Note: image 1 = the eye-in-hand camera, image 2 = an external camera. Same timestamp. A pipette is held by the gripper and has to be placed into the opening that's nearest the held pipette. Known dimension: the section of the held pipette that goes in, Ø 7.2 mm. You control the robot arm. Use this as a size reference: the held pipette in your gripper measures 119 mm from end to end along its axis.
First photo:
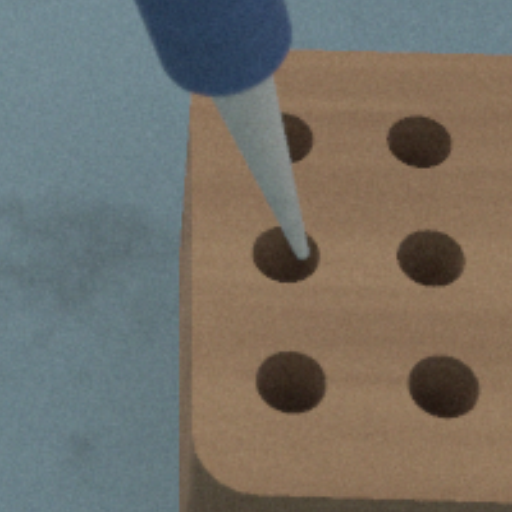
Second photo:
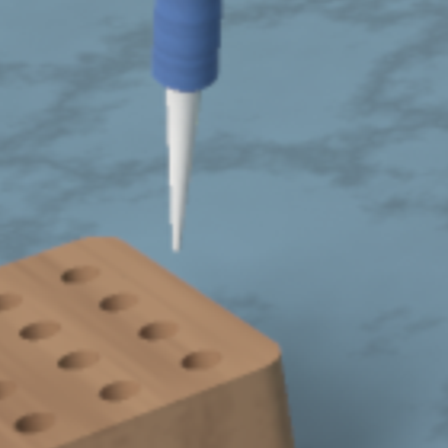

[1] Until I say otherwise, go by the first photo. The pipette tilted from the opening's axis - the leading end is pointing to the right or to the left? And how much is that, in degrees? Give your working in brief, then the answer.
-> Leading end at (302, 253)
30 mm back along its center line: (250, 108)
If it were straight, that would be at (330, 87)
The difference has a component of 75.7 px to the left
At about 10.31 px/mm, that's 75.7 / 10.31 = 7.3 mm
Its back end leans asin(7.3 / 30) = 14° that way, so its leading end points to the right
Answer: right, 14 degrees
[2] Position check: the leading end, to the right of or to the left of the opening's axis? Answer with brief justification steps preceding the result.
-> Leading end at (302, 253), opening at (291, 382)
Gap along the axis ≈ 26.4 mm
Pushed straight in, it lands at (282, 368)
Its miss has a component of 11.0 px to the left
Scale that way ≈ 8.28 px/mm
Offset = 11.0 / 8.28 = 1.3 mm
Answer: left
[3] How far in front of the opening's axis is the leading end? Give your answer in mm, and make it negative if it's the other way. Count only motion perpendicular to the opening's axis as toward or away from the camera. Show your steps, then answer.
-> The first photo: leading end at (302, 253), opening at (291, 382)
The second photo: leading end at (176, 248), opening at (201, 360)
Let g be the gap along the axis, d the offset away from the first photo's camera, and s the offset to the right in the first photo
s ≈ -1.3 mm
In the first photo it looks 14.2 mm out along the axis: 0.49 g + 0.87 d + 0.01 s = 14.2
In the second photo it looks 22.8 mm out along the axis: 0.89 g - 0.1 d + 0.44 s = 22.8
Solving: g = 26.4 mm, d = 1.5 mm
Answer: -1.5
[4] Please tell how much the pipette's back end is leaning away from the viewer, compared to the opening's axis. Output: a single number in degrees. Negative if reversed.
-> -7
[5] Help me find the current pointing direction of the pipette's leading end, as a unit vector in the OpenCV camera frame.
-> [0.27, 0.54, 0.80]
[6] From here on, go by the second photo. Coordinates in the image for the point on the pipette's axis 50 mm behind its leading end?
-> (186, 37)
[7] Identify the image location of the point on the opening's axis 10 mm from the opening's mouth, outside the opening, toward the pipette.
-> (194, 316)
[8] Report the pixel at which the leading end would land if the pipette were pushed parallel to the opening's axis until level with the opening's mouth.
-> (195, 364)
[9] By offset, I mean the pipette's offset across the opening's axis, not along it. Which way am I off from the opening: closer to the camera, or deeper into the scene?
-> Closer to the camera.
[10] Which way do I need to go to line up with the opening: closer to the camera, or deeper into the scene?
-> Deeper into the scene.
